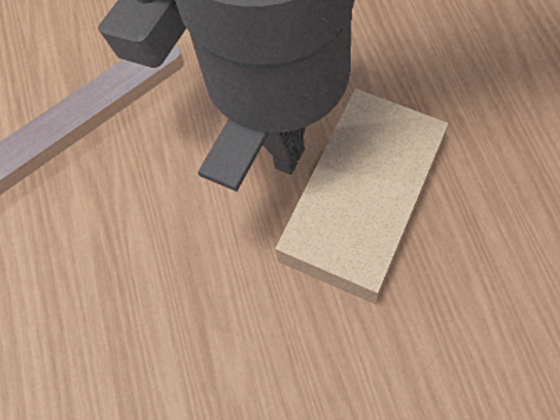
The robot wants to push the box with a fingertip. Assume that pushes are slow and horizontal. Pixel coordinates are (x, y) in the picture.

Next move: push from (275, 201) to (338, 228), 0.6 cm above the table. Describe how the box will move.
It slides, and turns counterclockwise by about 20° (seen from above).
